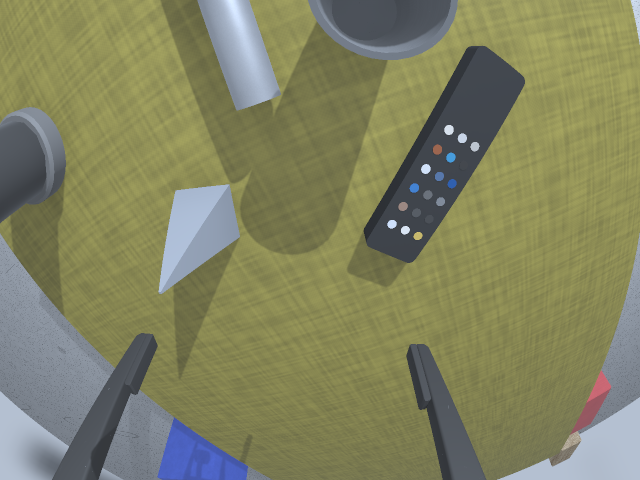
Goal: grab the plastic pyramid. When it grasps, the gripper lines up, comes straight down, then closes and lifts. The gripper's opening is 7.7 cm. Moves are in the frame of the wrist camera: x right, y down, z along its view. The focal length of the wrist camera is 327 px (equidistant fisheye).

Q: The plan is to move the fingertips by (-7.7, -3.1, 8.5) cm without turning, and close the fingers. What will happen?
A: The fingers miss it, and close on air.
